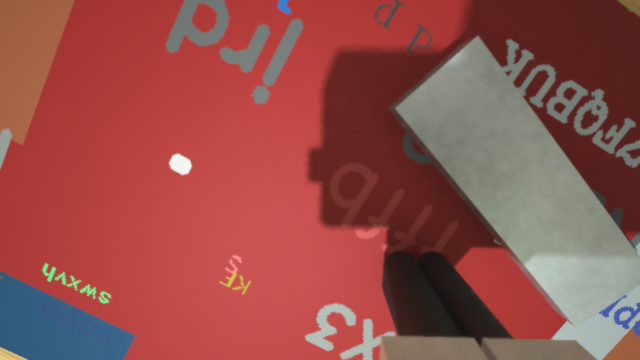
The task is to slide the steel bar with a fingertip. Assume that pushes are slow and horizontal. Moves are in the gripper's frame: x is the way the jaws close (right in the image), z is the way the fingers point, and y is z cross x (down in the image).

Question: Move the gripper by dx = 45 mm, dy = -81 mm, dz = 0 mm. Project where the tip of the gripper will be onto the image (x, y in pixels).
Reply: (552, 81)

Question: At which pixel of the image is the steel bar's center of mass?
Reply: (521, 192)

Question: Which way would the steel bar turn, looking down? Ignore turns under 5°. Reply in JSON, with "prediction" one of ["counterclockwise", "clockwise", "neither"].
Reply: {"prediction": "clockwise"}

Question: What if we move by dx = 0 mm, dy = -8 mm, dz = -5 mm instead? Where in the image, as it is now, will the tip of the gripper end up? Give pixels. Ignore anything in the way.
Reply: (419, 263)

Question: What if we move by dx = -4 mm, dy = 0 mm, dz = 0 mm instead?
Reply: (404, 274)
